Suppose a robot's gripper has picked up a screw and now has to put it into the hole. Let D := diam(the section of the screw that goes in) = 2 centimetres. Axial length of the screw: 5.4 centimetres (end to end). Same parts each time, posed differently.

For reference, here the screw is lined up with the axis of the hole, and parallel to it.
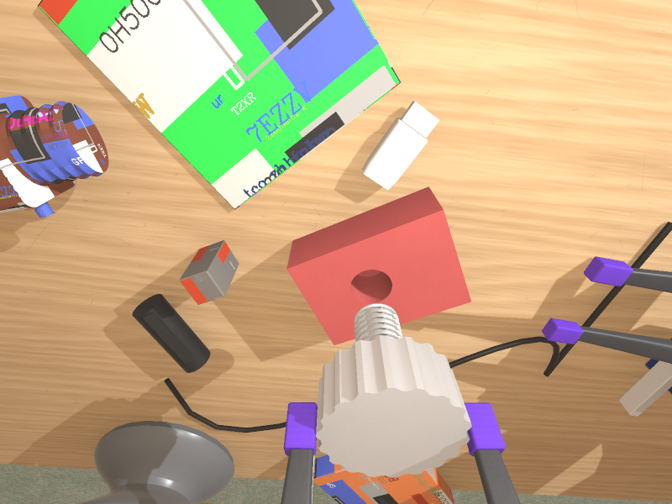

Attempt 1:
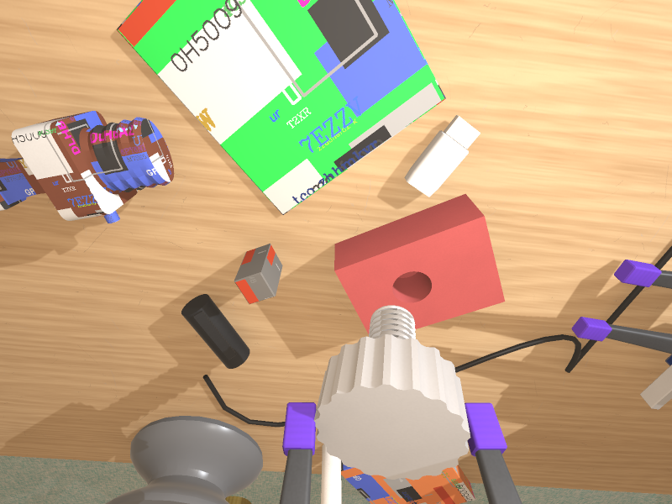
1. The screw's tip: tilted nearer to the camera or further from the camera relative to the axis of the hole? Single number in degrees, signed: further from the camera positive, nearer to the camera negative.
4

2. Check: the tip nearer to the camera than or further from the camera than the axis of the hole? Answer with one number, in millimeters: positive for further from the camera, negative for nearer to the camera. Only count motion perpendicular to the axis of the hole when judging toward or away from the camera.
-11.1

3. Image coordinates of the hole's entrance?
[412, 287]

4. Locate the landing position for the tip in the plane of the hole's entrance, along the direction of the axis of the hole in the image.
[383, 277]

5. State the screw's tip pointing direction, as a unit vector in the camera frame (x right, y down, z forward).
[0.16, -0.50, 0.85]

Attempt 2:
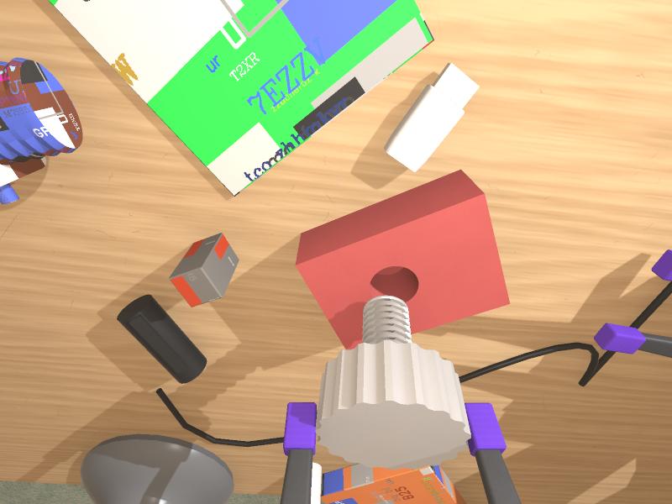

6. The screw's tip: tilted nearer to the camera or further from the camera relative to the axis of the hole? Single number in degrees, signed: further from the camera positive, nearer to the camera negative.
-7

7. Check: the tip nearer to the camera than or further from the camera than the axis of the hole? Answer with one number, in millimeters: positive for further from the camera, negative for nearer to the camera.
8.6

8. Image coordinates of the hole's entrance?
[393, 286]

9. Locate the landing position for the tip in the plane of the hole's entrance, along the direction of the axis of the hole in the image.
[384, 304]

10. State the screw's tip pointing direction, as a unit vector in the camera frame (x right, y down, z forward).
[0.08, -0.63, 0.77]

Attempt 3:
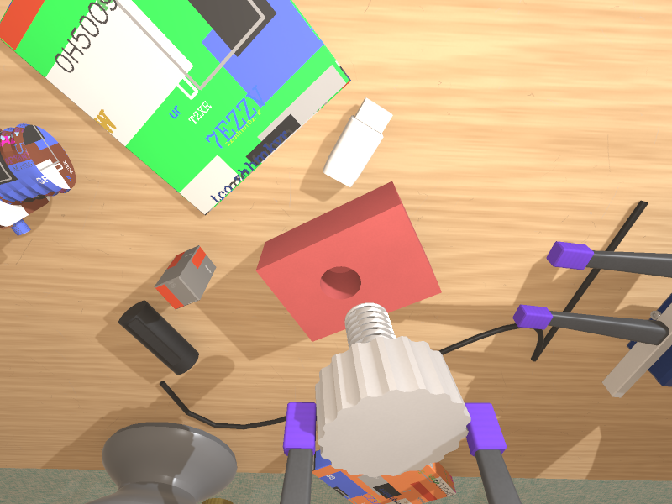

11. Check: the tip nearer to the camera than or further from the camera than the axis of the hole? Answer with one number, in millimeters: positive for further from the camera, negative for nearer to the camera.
-0.7

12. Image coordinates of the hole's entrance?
[340, 283]

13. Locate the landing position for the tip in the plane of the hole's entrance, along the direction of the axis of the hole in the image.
[362, 281]

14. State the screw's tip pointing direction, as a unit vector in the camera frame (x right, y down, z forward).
[-0.09, -0.53, 0.84]

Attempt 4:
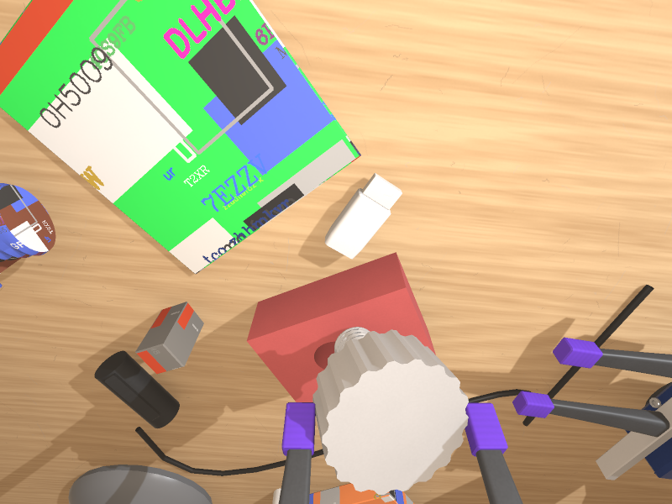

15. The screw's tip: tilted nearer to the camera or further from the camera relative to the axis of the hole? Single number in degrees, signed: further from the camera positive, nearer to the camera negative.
18

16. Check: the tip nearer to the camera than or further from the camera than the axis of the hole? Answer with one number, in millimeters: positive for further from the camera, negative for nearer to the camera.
-11.7

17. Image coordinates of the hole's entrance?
[335, 357]

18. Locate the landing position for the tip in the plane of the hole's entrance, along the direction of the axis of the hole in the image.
[354, 339]

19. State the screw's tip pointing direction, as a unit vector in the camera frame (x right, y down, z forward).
[-0.20, -0.23, 0.95]

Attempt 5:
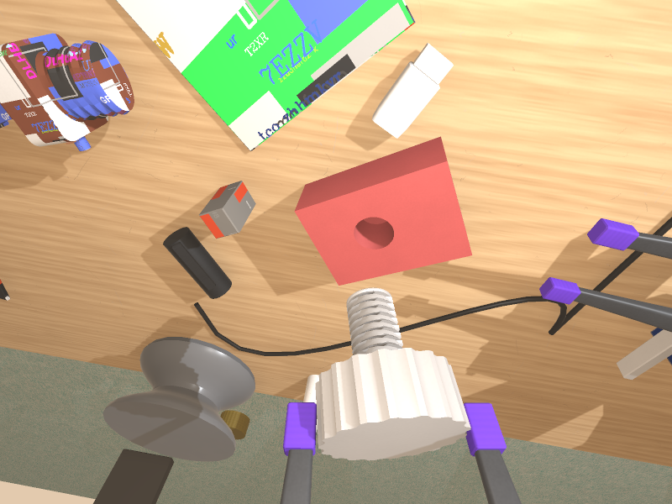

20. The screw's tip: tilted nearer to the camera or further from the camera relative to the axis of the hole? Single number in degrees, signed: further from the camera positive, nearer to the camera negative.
-8

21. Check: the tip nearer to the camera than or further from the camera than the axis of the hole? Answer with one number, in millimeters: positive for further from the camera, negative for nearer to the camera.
-0.4

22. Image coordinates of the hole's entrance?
[373, 233]

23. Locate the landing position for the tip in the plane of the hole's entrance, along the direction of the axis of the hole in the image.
[374, 233]

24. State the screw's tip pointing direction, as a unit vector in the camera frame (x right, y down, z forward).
[-0.08, -0.74, 0.67]

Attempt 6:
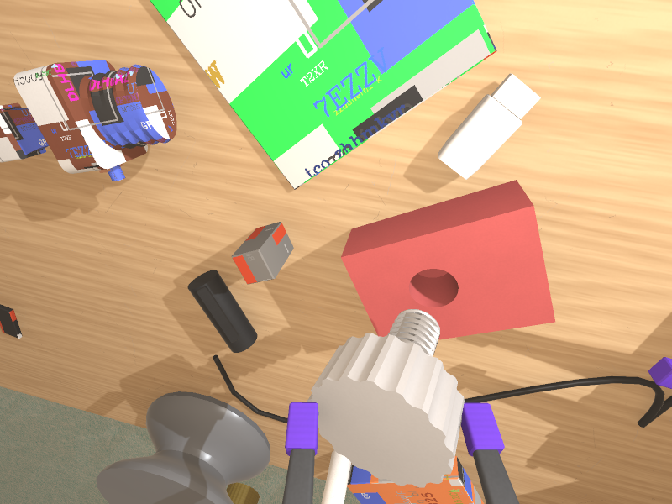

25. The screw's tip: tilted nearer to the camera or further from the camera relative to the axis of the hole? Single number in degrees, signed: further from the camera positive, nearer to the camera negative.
2

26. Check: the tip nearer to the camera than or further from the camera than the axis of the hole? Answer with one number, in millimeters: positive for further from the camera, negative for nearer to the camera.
11.4

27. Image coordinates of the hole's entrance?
[433, 288]

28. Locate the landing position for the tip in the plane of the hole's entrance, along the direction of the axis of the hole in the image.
[418, 308]

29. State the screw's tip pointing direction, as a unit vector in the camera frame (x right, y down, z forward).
[0.43, -0.47, 0.77]
